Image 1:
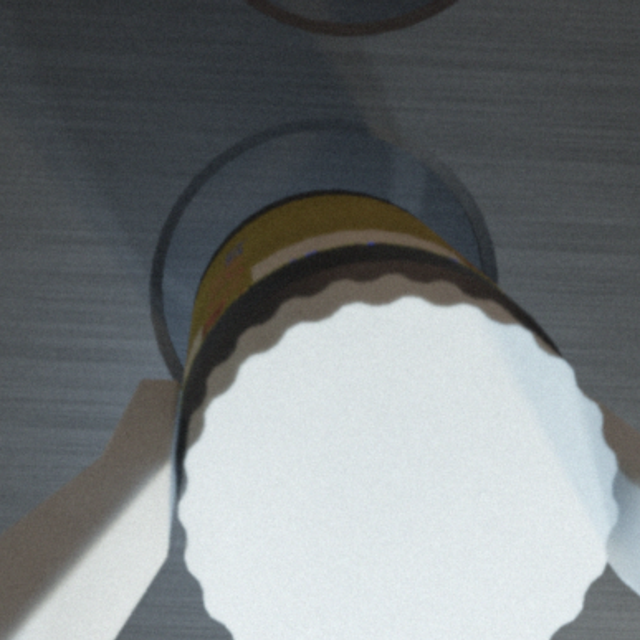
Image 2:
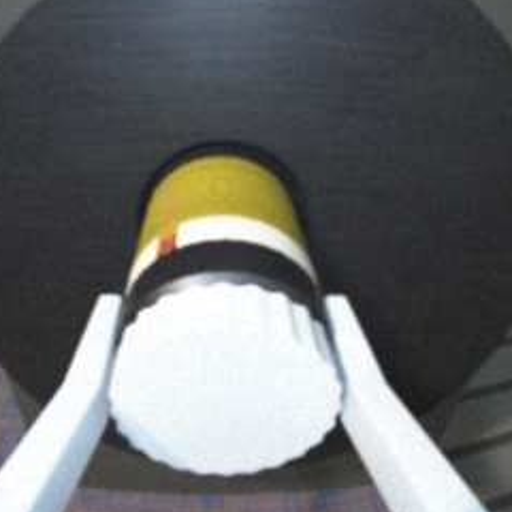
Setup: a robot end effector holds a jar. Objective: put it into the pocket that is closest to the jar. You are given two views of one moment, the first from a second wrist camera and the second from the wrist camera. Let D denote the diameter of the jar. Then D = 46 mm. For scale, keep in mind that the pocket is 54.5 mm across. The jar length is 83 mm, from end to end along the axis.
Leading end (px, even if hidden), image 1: (328, 325)
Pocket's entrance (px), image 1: (324, 296)
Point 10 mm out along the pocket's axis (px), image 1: (329, 309)
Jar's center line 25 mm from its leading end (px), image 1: (342, 363)
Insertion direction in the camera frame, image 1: [-0.01, -0.28, 0.96]
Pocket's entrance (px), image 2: (223, 223)
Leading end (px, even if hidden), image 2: (220, 211)
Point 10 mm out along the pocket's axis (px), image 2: (224, 239)
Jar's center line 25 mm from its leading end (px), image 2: (221, 251)
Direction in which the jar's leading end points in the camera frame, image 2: [-0.02, -0.40, 0.92]
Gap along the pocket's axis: 0.2 mm
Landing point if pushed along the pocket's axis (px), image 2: (220, 211)
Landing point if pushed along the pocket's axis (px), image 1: (328, 324)

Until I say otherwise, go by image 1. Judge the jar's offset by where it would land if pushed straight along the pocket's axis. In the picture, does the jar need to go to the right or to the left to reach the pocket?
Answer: It needs to go to the left.

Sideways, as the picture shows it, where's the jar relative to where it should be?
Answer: Too far right

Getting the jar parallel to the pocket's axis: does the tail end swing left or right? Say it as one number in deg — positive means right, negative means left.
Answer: 0

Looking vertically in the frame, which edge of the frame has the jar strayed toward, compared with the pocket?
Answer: The bottom edge

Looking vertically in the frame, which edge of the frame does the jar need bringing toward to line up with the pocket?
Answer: The top edge
